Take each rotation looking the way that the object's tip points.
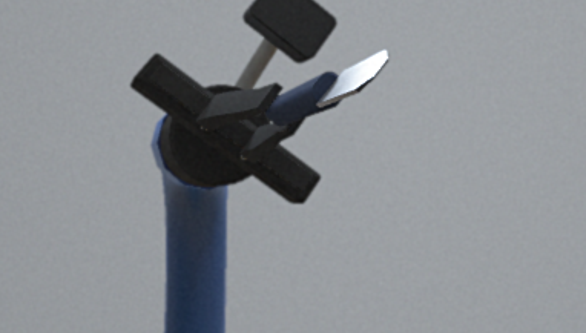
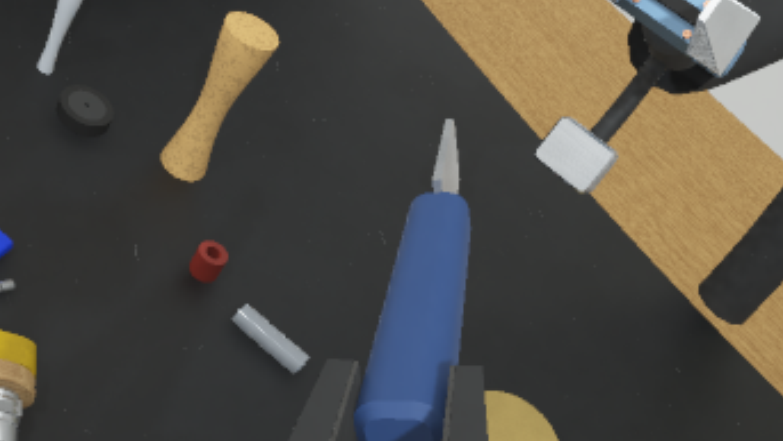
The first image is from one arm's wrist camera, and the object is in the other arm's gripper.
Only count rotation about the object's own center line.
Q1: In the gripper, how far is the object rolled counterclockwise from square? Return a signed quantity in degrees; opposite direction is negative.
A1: +4
